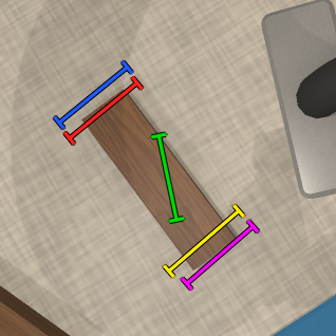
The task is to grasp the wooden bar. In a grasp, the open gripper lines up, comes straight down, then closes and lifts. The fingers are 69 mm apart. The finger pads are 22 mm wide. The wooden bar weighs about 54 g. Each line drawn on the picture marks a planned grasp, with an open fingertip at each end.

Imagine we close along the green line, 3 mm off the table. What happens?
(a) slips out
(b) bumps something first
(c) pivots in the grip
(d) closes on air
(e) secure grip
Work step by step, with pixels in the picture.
Open fingertips: (158, 135) and (176, 219)
Way in: a finger hits the wooden bar at (140, 129).
Answer: b
